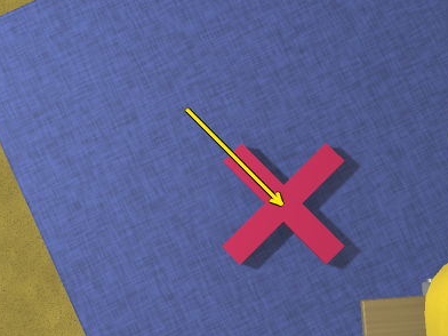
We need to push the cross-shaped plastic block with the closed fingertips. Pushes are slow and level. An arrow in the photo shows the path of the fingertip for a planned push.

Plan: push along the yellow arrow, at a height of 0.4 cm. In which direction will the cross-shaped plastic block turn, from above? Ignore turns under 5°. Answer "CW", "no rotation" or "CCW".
no rotation
